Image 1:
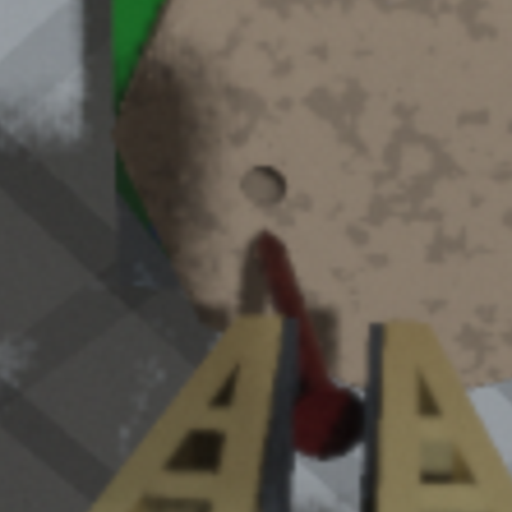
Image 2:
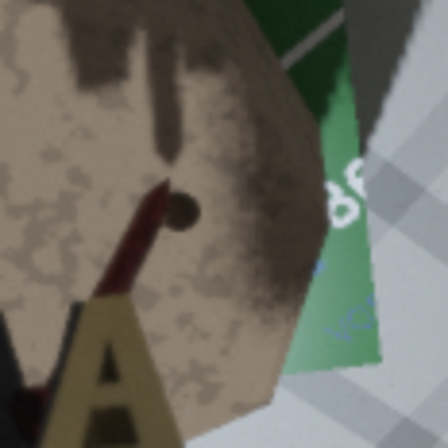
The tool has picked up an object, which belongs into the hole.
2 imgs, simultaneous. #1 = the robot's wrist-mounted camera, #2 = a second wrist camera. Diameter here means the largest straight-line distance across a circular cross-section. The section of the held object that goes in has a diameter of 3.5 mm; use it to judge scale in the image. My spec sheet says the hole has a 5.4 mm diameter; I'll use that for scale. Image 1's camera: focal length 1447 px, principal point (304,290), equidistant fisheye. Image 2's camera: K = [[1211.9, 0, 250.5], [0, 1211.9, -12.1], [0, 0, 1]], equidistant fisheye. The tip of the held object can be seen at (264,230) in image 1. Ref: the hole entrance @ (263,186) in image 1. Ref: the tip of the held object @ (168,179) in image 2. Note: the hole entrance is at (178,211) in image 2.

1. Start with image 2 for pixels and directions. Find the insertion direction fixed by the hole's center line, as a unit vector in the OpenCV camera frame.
[0.01, -0.26, 0.96]
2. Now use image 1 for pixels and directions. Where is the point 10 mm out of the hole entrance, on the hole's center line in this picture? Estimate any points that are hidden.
(255,231)
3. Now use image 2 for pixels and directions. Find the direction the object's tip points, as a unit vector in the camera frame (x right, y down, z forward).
[0.21, -0.40, 0.89]
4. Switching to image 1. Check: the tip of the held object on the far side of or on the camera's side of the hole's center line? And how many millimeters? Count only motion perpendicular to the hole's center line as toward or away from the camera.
Far side, 4.9 mm
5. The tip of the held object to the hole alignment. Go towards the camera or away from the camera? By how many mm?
Towards, 4.9 mm
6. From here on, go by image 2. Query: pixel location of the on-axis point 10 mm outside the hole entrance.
(172,250)
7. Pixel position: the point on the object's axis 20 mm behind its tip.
(117,281)
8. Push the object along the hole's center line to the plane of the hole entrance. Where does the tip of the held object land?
(169,174)
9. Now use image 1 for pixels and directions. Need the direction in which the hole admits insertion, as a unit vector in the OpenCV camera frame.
[0.06, -0.56, 0.83]
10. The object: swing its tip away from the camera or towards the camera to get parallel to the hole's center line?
Towards
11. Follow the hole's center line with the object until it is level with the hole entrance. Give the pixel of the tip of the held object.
(265,223)
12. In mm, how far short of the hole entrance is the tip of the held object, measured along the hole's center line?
1.6 mm
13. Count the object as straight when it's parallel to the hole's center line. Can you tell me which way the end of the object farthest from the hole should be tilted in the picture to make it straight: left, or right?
Left
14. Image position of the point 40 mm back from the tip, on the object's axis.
(324,414)
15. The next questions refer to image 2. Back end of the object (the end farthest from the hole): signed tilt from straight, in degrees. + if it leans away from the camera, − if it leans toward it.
10.3°
